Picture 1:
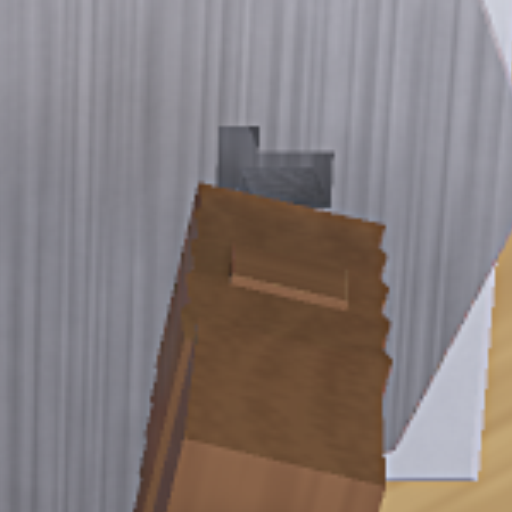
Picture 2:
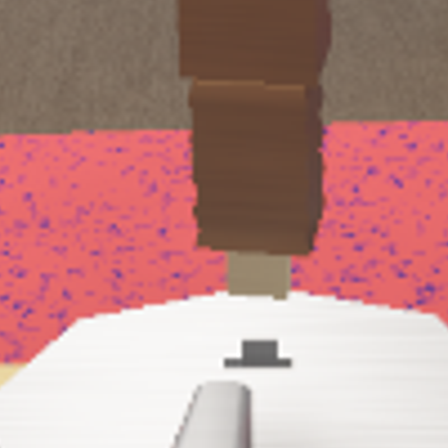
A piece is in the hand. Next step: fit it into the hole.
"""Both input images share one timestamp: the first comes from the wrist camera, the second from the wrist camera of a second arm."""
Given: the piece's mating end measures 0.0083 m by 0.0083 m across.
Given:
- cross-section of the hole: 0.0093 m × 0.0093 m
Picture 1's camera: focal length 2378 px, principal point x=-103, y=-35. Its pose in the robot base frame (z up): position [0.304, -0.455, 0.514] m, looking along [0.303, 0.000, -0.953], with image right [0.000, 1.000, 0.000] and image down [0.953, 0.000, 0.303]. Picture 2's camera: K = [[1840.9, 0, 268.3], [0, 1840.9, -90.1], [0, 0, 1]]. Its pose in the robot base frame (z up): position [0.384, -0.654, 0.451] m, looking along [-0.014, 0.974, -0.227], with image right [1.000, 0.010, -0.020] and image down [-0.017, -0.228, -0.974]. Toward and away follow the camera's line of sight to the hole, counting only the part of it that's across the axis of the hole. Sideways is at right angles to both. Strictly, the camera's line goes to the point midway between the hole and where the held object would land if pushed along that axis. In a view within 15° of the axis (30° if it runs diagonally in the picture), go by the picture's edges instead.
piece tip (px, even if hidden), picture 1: x=271, y=247
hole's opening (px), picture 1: x=274, y=179
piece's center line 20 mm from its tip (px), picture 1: x=264, y=366
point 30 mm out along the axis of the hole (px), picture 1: x=340, y=348
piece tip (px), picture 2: x=263, y=280
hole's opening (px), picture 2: x=259, y=353
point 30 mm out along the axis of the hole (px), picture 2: x=254, y=144
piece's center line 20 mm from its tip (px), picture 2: x=259, y=150
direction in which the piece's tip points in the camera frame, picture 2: [0.02, 0.92, 0.39]
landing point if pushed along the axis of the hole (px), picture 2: x=265, y=360
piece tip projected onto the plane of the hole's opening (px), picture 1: x=250, y=188
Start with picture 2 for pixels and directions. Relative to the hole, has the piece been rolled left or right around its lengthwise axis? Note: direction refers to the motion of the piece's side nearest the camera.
left
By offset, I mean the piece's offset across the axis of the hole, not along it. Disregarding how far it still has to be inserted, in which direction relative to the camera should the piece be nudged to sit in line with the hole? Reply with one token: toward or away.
away
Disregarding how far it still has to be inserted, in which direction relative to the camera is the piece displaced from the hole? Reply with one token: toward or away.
toward
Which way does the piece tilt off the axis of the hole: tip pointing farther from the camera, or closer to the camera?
farther
